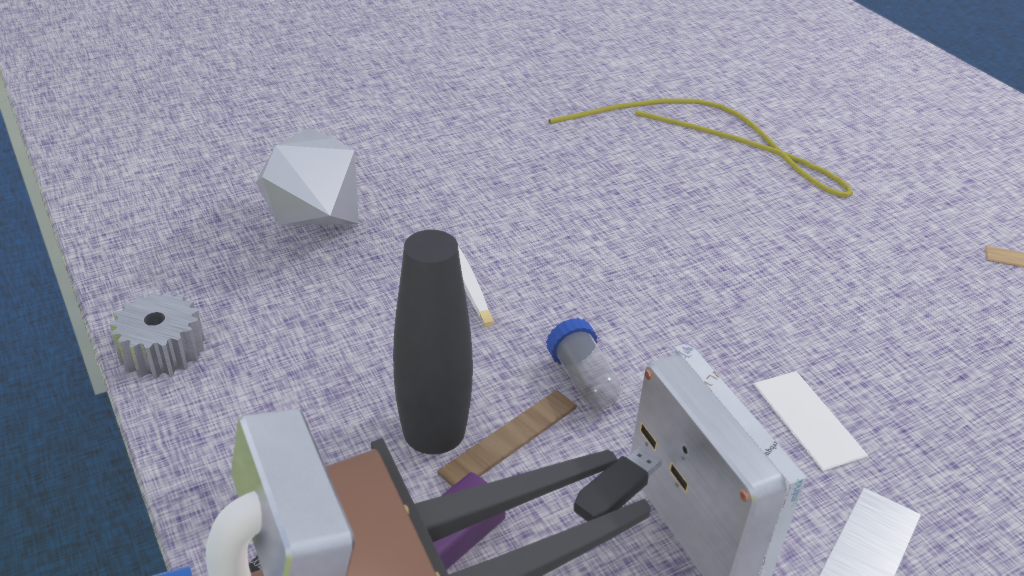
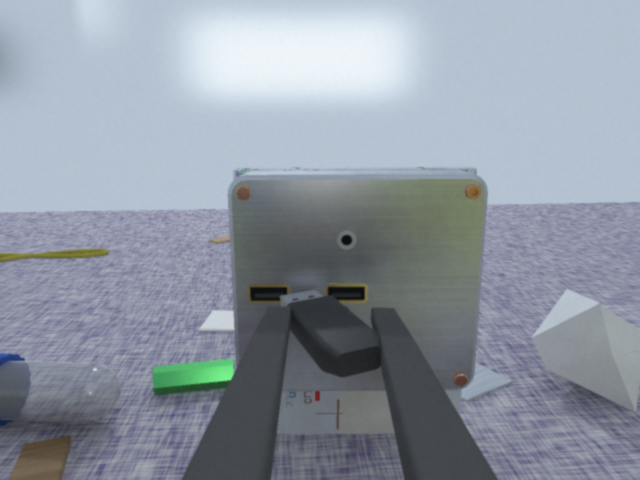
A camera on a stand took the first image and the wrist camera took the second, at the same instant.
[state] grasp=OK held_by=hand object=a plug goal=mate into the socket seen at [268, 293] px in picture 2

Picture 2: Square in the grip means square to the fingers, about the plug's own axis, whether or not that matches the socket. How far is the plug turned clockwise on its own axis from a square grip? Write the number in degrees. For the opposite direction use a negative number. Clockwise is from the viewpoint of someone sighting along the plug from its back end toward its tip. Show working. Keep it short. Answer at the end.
Across its tip, its midline runs from (280, 302) to (315, 295)
Square in the fingers, that would run from (280, 301) to (315, 297)
So it's rolled about 4° anticlockwise
=> -4
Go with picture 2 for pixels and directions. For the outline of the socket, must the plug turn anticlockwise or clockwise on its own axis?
clockwise
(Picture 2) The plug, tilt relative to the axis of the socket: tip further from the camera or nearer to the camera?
further
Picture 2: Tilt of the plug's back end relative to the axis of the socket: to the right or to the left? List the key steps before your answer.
Tip at (298, 299)
30 mm back along its center line: (333, 334)
If it were straight, that would be at (293, 339)
The difference has a component of 38.5 px to the right
At about 3.78 px/mm, that's 38.5 / 3.78 = 10.2 mm
Its back end leans asin(10.2 / 30) = 20° that way, so its tip points to the left
=> right
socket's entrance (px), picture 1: (648, 436)
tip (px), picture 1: (651, 455)
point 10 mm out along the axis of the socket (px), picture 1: (629, 443)
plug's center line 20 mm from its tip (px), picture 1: (623, 479)
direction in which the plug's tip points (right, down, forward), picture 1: [0.70, -0.43, 0.57]
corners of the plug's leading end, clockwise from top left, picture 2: (279, 295), (315, 289), (316, 302), (280, 308)
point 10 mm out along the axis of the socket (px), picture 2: (265, 304)
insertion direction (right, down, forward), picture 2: [0.00, -0.23, 0.97]
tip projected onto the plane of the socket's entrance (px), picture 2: (298, 294)
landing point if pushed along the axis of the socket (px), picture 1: (659, 452)
